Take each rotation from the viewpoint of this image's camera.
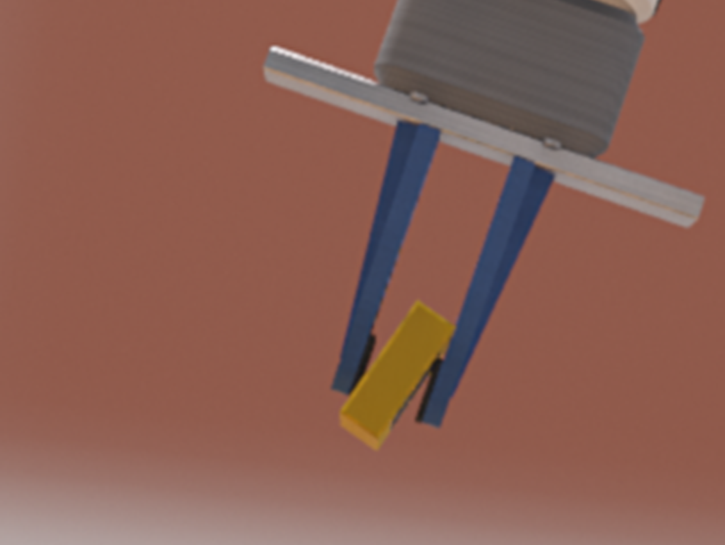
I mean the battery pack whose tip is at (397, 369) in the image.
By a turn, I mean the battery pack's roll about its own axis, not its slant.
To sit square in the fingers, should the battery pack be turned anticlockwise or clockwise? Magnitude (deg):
Anticlockwise, 15 degrees
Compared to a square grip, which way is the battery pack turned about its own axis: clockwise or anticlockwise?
Clockwise
